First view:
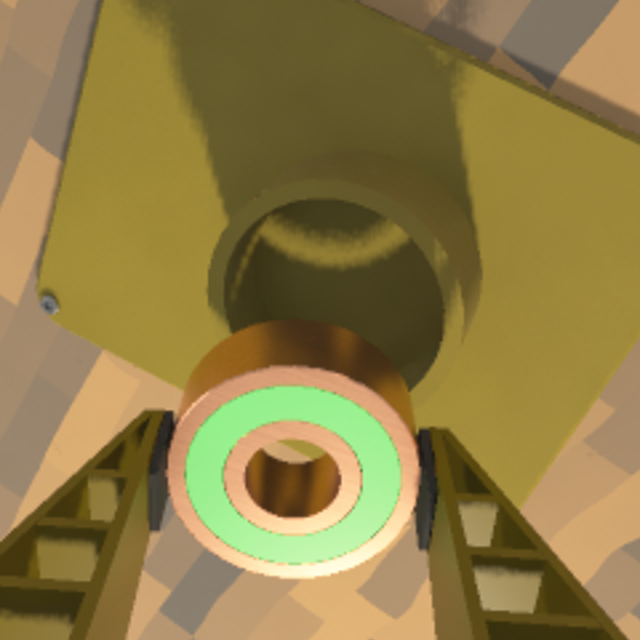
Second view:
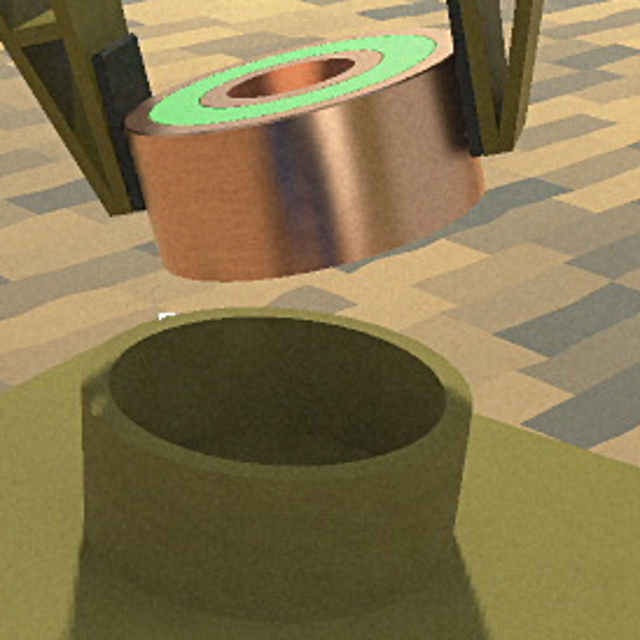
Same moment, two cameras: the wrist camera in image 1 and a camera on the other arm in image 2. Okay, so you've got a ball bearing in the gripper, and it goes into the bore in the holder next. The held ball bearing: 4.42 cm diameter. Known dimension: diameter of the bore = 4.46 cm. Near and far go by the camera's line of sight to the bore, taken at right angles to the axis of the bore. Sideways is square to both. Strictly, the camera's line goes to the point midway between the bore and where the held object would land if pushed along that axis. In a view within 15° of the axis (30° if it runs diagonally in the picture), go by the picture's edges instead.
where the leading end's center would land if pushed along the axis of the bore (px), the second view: (310, 336)
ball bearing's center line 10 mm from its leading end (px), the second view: (304, 143)
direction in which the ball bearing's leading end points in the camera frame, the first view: [0.06, -0.51, 0.86]
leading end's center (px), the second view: (320, 219)
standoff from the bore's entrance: 16.8 mm
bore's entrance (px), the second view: (278, 384)

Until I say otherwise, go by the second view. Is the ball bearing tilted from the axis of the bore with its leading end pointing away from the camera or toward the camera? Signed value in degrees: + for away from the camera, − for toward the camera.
-3

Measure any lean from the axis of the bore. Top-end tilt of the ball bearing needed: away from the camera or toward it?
The top end needs tilting 3° toward the camera.
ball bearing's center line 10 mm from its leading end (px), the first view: (294, 454)
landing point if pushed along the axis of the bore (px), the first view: (322, 385)

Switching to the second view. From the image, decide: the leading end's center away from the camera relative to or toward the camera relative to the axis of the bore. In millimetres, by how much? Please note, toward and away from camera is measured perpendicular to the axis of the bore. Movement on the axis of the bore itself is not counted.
16.0 mm away

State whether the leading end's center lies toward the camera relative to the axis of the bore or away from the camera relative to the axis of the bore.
away
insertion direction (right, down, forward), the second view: [-0.06, 0.80, 0.60]
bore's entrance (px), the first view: (330, 311)
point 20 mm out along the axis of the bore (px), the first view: (296, 355)

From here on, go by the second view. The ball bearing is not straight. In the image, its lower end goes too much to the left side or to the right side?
right
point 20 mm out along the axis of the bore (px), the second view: (287, 235)
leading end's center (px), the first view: (295, 425)
